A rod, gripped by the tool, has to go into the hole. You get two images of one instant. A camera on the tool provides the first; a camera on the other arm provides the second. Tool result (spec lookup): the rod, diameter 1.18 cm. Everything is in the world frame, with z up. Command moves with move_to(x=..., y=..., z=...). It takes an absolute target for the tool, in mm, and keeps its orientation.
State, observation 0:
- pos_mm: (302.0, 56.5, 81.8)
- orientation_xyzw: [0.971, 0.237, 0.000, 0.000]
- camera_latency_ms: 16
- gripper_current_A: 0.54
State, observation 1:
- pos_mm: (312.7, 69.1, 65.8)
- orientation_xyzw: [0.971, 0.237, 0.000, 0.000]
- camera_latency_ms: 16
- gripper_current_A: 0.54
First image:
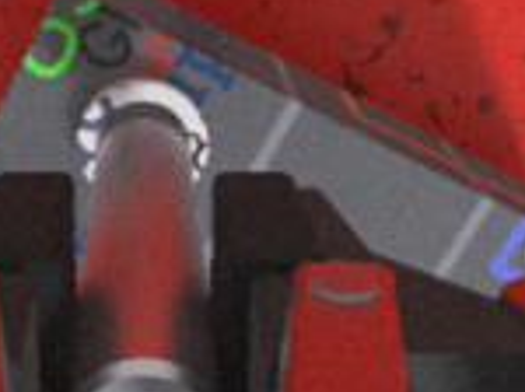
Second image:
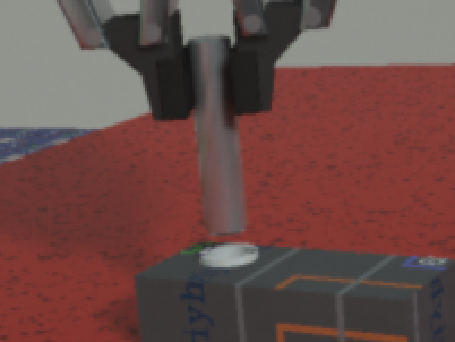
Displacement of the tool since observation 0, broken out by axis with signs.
(10.7, 12.6, -16.0)

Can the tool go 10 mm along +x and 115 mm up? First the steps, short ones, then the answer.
Now at (312.7, 69.1, 65.8)
Move by (10.0, 0.0, 115.0)
x: 312.7 + 10.0 = 322.7
y: 69.1 + 0.0 = 69.1
z: 65.8 + 115.0 = 180.8
Answer: move_to(x=322.7, y=69.1, z=180.8)
